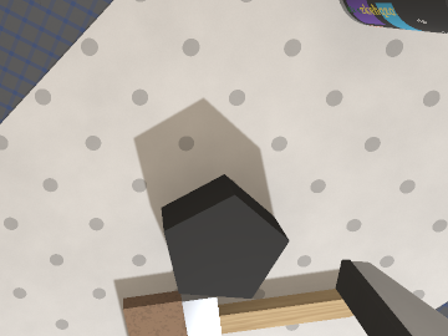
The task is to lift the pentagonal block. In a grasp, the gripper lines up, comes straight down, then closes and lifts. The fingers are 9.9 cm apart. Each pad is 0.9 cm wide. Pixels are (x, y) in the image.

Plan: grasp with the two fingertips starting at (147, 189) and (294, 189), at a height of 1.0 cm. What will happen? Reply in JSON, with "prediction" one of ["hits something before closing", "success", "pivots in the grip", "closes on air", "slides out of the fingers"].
{"prediction": "slides out of the fingers"}
